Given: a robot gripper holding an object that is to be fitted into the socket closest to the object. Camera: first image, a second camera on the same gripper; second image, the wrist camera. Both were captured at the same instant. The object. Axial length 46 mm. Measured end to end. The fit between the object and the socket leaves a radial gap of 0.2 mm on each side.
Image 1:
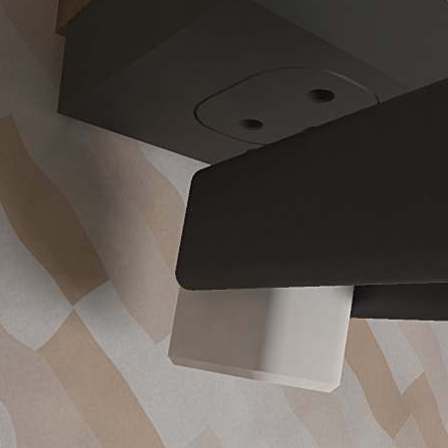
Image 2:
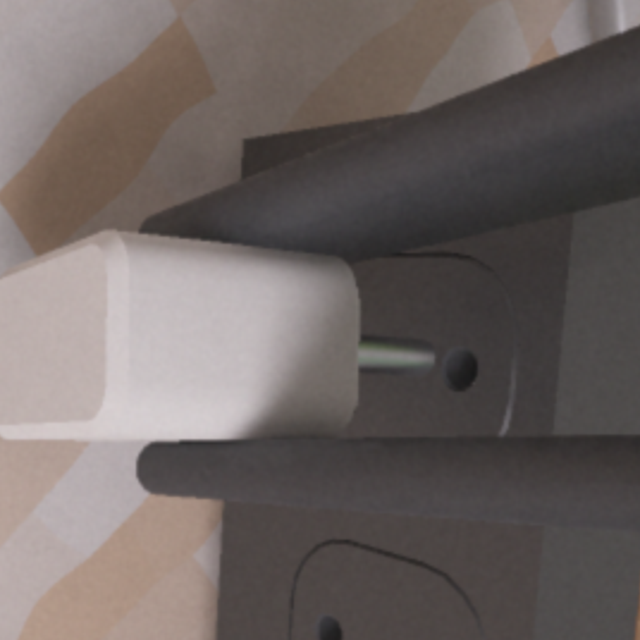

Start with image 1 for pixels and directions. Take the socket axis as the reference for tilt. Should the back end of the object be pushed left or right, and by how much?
Right, 5°
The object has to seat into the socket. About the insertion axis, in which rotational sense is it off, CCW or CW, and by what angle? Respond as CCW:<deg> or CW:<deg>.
CCW:8
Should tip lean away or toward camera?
away
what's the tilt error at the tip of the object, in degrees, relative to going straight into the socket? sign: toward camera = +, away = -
+2°
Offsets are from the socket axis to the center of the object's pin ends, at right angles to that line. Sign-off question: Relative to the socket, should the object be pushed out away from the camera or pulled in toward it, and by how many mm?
Out away from the camera, 0.7 mm
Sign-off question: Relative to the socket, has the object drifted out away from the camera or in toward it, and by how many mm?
In toward the camera, 0.7 mm
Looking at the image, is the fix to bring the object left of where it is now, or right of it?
The fix is to bring it left.
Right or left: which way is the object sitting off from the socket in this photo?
right
